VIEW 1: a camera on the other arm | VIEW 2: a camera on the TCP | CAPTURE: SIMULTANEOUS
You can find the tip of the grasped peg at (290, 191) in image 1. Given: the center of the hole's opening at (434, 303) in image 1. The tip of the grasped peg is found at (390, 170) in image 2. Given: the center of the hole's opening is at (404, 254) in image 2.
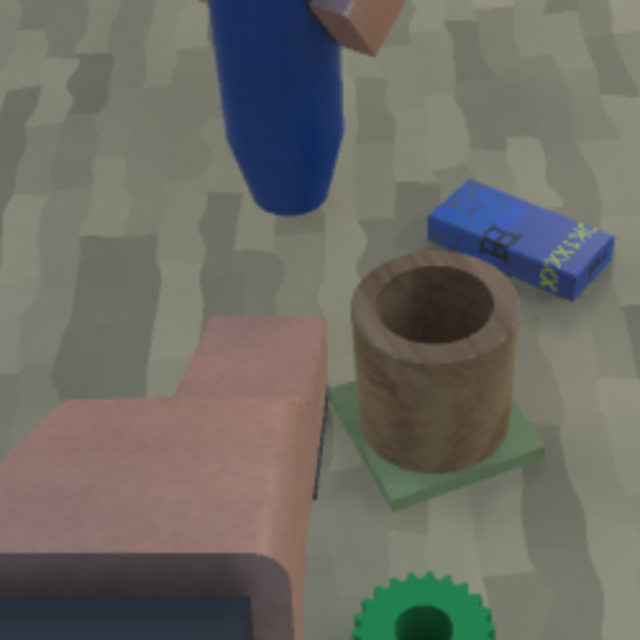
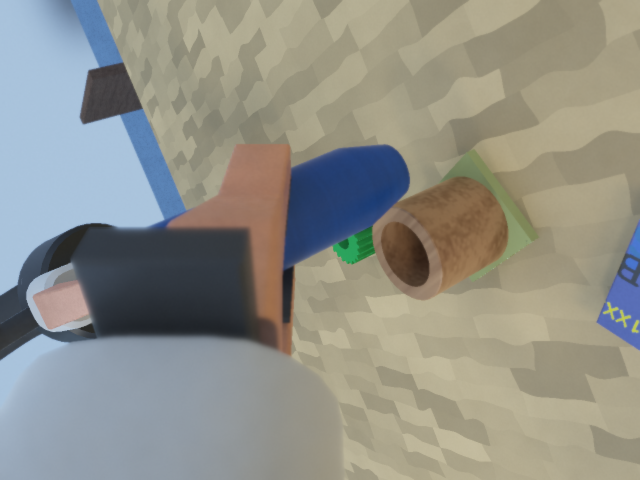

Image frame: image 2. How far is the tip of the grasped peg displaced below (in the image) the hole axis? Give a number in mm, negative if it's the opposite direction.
-27.2
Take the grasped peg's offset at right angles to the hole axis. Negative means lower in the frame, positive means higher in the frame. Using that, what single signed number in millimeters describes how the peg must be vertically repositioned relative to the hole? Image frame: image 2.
-27.2 mm
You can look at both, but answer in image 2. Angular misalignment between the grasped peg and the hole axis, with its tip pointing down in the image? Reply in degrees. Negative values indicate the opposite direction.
-2
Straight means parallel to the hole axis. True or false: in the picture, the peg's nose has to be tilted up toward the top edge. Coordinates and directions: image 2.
False
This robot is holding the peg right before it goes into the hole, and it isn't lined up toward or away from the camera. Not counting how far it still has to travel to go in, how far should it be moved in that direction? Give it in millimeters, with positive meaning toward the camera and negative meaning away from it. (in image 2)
-29.6 mm
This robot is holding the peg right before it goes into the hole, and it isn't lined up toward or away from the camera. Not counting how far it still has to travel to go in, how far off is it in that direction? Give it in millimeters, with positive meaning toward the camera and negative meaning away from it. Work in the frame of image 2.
+29.6 mm
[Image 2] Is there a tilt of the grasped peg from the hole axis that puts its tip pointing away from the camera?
No
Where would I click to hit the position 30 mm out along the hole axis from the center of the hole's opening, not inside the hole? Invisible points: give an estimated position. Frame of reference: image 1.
(435, 181)
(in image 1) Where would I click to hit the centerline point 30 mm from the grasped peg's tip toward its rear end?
(278, 61)
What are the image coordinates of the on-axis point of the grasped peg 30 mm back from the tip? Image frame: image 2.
(311, 207)
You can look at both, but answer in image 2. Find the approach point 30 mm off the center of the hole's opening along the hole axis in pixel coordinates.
(338, 288)
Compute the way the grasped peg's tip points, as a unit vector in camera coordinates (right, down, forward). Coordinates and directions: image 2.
[0.81, -0.39, 0.44]
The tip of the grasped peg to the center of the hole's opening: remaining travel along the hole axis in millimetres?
11.5 mm
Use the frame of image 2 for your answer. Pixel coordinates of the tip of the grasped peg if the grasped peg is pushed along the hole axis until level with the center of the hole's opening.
(417, 159)
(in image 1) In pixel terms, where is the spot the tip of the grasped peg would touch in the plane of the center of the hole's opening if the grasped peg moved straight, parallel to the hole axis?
(295, 235)
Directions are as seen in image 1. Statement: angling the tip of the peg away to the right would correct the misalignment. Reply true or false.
true
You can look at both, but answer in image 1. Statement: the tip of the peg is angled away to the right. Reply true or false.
false
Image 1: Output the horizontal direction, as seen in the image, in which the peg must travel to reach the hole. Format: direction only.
right
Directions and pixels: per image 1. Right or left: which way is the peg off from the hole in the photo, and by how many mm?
Left, 30.2 mm
